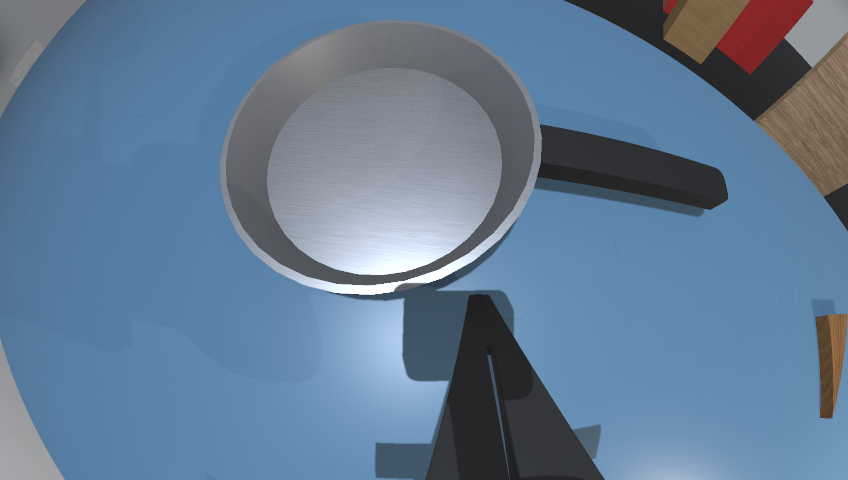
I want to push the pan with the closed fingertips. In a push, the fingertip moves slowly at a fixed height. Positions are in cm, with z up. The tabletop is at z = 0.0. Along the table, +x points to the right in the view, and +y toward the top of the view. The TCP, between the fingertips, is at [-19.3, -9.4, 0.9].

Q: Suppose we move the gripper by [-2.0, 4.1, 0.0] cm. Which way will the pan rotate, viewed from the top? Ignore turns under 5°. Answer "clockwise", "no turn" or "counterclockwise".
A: no turn

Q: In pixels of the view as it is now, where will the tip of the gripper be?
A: [432, 212]

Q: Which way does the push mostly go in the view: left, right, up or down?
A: up

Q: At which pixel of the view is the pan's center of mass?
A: [396, 147]
